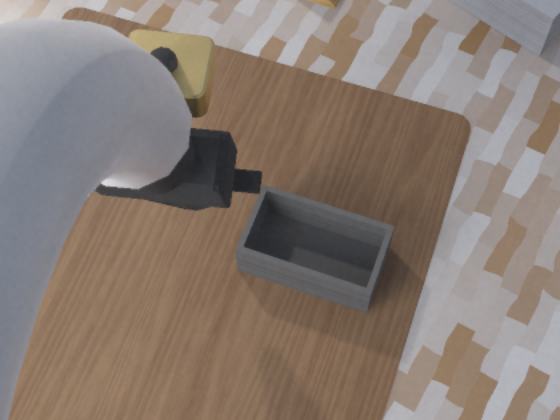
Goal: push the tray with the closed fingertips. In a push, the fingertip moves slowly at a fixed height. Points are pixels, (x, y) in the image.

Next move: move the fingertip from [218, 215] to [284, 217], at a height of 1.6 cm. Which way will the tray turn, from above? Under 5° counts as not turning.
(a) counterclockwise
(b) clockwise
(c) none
b
